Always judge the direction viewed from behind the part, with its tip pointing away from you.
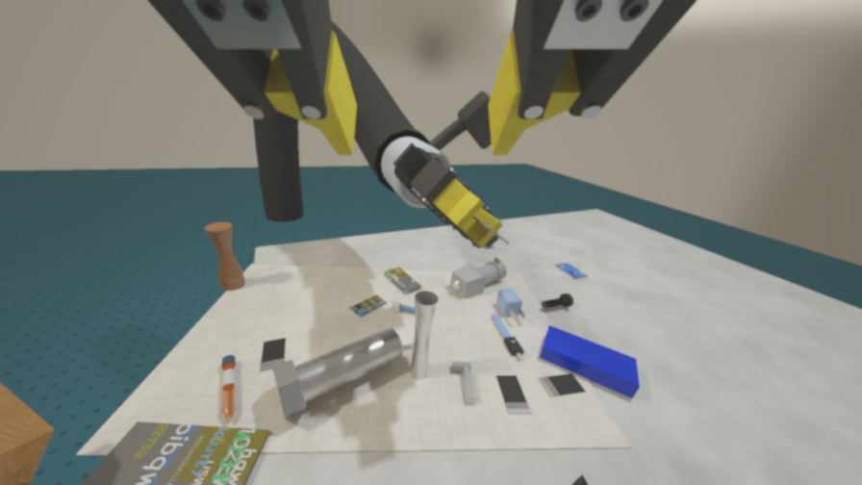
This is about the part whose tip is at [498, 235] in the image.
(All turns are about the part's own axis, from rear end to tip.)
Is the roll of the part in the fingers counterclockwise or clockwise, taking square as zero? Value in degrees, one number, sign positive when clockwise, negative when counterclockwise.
6
